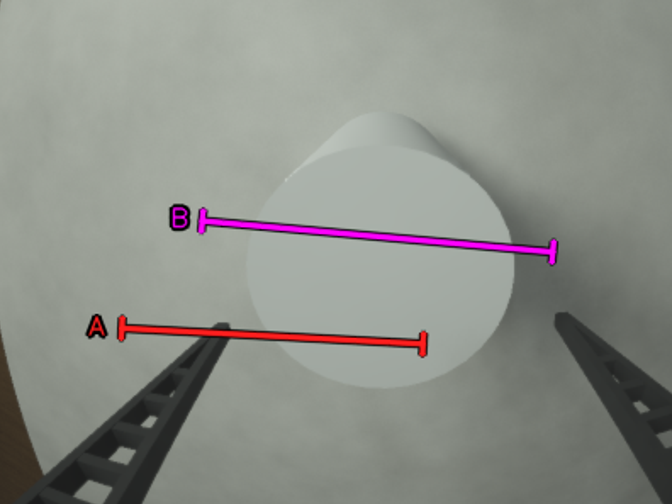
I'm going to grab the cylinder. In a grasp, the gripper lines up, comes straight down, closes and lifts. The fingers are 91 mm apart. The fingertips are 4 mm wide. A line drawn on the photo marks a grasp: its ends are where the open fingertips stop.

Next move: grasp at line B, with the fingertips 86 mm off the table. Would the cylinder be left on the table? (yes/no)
no
